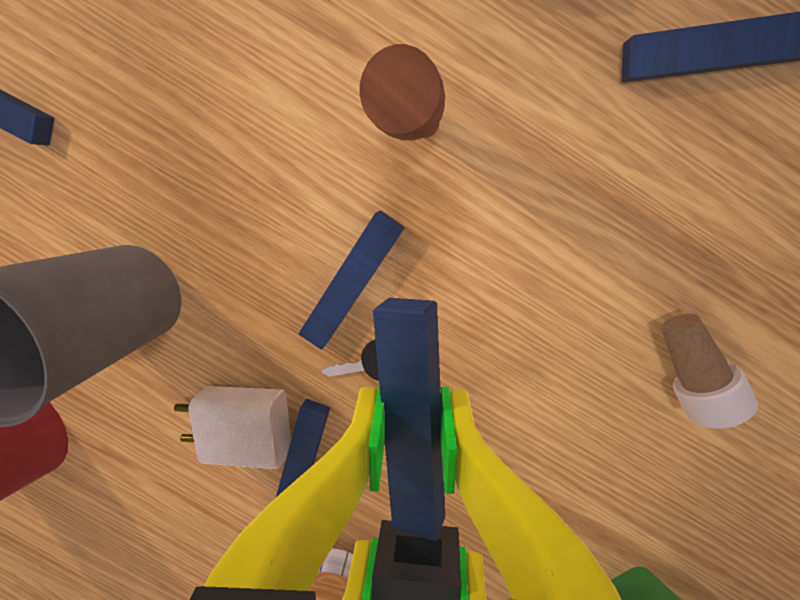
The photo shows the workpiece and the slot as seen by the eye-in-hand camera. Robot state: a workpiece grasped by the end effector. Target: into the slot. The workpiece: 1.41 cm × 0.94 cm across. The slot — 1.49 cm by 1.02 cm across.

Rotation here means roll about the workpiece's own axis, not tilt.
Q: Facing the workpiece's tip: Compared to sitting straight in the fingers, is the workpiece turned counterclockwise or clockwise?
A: Counterclockwise
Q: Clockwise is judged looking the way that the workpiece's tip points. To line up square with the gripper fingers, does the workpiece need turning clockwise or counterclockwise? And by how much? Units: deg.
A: Counterclockwise, 20°
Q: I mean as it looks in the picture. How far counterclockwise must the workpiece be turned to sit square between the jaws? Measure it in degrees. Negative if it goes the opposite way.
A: 20
